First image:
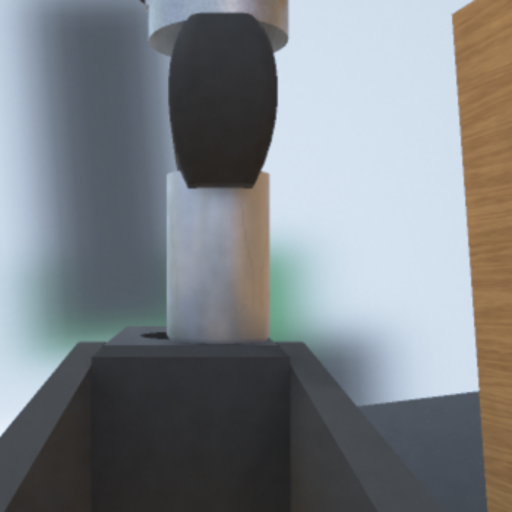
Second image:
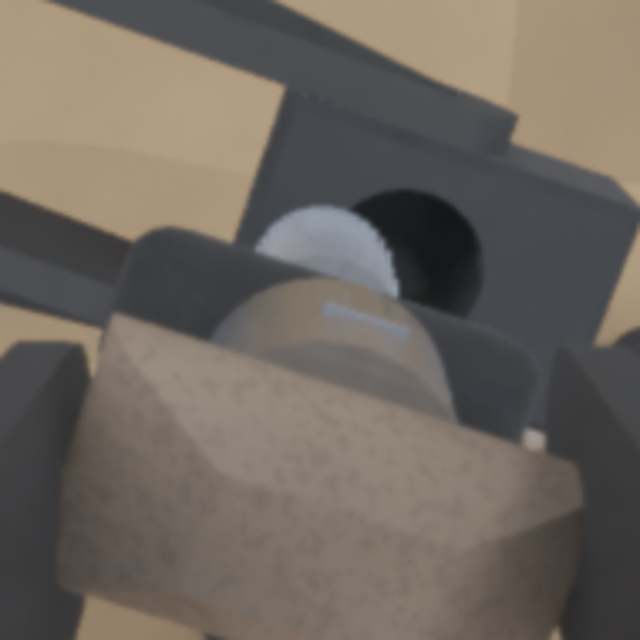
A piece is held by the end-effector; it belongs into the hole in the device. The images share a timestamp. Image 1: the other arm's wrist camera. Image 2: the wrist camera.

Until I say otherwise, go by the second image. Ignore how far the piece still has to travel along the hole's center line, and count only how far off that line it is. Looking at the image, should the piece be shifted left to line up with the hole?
No

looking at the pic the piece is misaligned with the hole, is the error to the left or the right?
to the left

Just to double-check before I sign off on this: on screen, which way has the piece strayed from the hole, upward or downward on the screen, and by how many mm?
Downward, 1 mm

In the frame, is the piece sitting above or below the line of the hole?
Below
